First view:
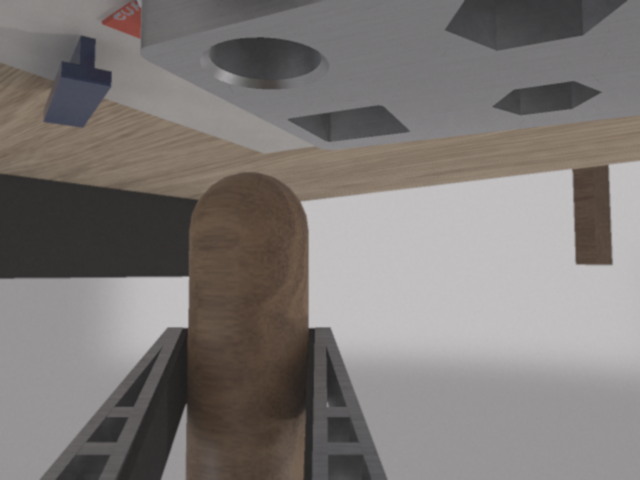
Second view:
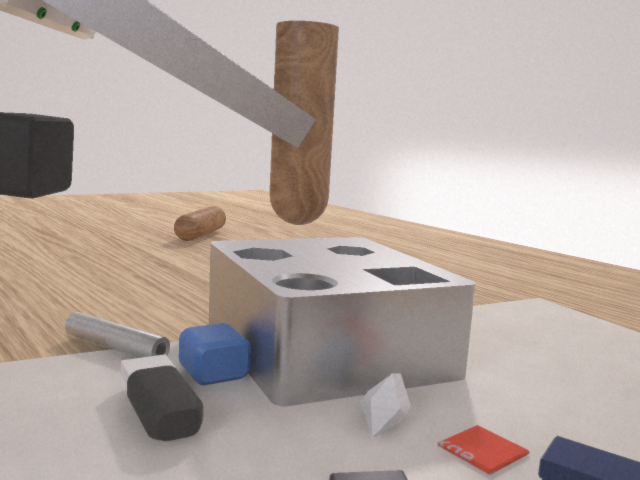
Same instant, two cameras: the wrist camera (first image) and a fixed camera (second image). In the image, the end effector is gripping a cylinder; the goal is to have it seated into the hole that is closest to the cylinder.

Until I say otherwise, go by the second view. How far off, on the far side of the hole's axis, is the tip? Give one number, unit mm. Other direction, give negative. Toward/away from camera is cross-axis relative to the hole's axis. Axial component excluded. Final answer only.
-2.6
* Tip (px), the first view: (250, 174)
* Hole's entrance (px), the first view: (265, 66)
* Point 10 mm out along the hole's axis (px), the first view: (265, 105)
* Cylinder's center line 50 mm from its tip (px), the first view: (248, 388)
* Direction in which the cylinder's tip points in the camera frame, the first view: [0.00, -1.00, 0.07]
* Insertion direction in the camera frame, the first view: [0.00, -1.00, 0.07]
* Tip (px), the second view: (297, 224)
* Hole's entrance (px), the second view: (304, 281)
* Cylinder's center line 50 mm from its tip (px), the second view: (303, 115)
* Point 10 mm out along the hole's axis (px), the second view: (306, 261)
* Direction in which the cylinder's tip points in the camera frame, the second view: [-0.06, 0.98, 0.19]
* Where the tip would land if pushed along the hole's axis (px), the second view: (294, 282)
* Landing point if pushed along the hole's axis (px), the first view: (251, 58)

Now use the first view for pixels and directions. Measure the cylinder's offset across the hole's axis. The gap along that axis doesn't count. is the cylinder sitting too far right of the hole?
no

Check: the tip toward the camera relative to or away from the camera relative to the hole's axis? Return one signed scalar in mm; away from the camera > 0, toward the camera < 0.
-4.3

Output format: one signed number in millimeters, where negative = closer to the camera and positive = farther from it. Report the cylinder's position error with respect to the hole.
-4.3
